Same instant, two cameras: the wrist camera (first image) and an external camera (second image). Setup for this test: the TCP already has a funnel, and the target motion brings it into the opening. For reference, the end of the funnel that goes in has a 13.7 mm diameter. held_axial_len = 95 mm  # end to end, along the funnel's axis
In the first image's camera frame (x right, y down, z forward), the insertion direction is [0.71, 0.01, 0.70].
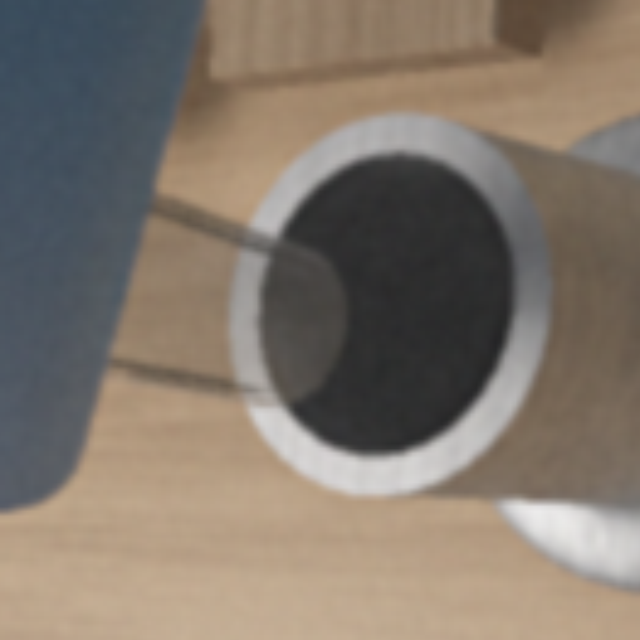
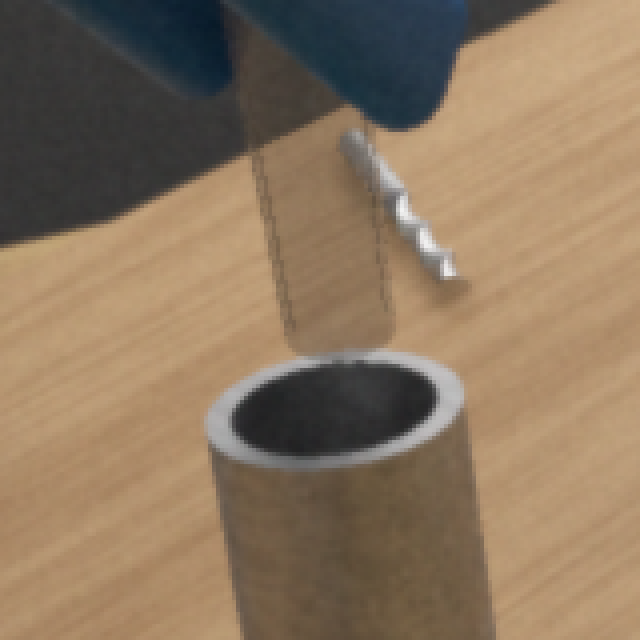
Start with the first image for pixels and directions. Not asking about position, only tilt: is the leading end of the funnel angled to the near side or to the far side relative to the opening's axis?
Far side

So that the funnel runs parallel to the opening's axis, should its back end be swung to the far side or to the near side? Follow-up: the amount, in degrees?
3° to the far side

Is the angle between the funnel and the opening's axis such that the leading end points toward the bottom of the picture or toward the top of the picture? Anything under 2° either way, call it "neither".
Down

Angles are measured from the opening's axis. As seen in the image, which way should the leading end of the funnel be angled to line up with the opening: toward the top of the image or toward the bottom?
top

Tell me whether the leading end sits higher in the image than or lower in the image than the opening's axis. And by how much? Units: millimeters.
2 mm lower

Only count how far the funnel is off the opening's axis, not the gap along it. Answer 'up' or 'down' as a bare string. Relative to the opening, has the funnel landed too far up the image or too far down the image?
down

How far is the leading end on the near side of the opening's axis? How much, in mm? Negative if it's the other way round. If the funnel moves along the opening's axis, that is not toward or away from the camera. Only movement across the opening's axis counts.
-4

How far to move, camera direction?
4 mm toward the camera.

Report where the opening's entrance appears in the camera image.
[380, 305]

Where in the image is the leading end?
[275, 326]

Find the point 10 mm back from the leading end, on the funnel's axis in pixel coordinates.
[186, 301]

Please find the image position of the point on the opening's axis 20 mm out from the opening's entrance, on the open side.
[187, 274]

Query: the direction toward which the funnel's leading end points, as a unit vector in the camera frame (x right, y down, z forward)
[0.66, 0.08, 0.74]

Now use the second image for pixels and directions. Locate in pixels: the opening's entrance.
[335, 407]

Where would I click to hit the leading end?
[341, 332]

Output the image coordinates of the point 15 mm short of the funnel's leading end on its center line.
[321, 201]

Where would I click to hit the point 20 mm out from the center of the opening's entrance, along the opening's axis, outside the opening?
[307, 225]

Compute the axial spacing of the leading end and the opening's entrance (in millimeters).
6

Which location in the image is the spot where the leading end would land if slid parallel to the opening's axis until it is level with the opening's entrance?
[349, 388]

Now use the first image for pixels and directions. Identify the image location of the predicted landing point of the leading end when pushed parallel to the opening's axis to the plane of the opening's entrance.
[331, 334]

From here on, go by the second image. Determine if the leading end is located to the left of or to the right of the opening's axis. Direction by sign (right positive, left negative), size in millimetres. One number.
2

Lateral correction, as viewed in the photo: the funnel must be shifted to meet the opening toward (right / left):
Left
